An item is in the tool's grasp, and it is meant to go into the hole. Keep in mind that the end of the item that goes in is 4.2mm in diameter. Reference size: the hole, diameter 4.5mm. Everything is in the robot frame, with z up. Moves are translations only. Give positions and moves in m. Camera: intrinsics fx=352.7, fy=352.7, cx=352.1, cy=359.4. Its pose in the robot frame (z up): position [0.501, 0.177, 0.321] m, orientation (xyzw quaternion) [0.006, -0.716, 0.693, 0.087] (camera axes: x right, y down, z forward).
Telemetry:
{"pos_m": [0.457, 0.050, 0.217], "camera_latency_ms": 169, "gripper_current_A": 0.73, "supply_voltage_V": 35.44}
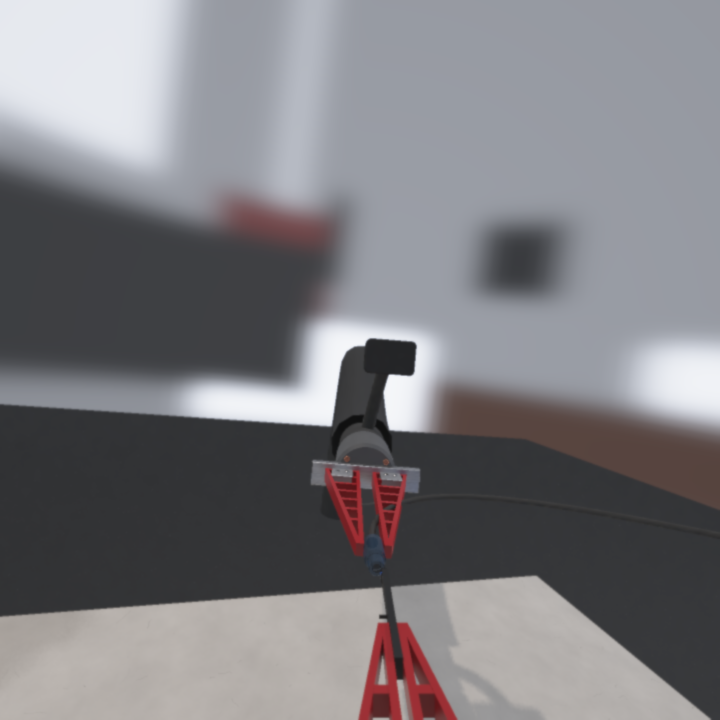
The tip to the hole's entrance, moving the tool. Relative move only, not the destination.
[0.003, -0.004, -0.002]
